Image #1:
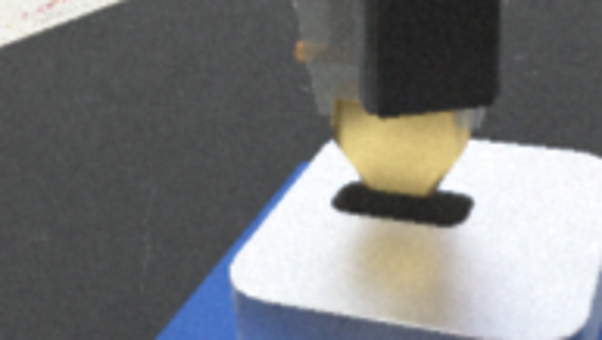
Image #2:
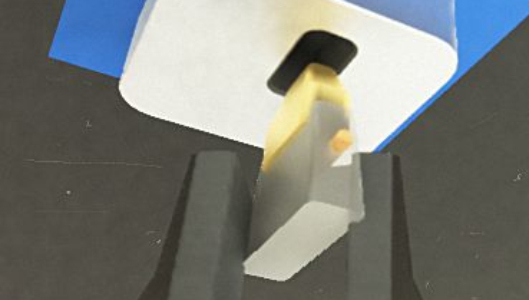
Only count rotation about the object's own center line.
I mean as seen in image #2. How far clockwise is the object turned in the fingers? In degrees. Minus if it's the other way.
30
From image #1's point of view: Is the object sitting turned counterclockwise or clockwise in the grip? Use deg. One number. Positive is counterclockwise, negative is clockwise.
-30
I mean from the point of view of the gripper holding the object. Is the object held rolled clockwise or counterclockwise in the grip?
clockwise
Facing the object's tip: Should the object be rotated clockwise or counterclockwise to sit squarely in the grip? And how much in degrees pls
clockwise, 30 degrees
